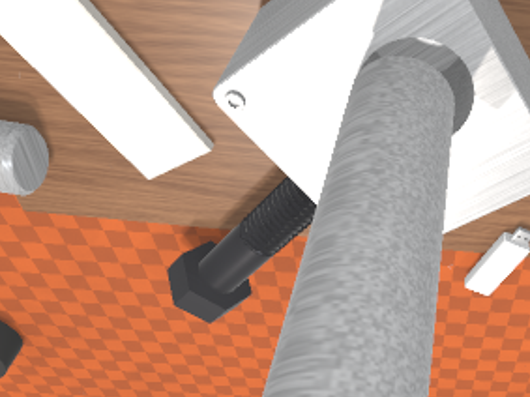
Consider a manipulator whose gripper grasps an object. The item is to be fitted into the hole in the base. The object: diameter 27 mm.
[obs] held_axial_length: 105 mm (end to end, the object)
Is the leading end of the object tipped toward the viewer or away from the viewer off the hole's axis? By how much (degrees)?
toward, 6.6°

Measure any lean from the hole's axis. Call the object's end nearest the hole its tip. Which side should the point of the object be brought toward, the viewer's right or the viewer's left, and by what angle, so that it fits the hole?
The viewer's left, 3.2°

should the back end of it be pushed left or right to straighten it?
right

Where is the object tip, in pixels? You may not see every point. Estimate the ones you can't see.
[402, 99]

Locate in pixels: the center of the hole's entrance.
[414, 96]

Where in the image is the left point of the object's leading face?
[358, 93]

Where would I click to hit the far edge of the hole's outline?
[410, 147]

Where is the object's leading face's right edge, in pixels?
[446, 105]

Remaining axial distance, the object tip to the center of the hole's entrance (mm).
2 mm

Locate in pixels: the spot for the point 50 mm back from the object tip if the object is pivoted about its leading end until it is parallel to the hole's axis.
[390, 229]

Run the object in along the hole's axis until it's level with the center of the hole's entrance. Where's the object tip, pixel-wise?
[403, 96]
